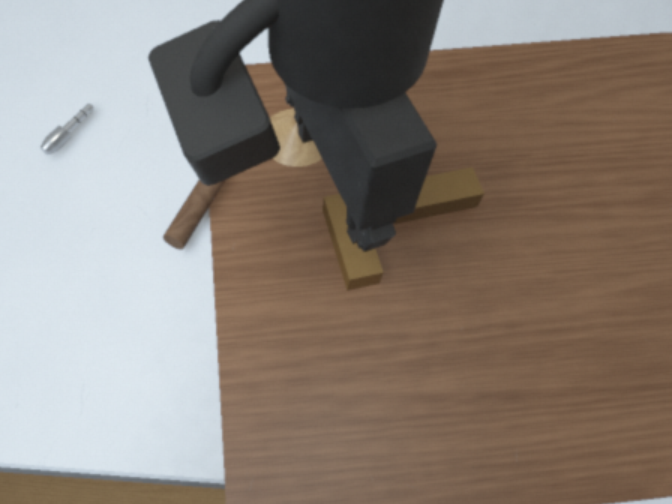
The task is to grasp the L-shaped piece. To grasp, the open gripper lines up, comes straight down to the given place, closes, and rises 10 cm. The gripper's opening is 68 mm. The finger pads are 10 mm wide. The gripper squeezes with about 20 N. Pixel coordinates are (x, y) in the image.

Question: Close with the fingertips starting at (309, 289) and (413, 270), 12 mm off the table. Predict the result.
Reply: It's held firmly, and lifts cleanly.
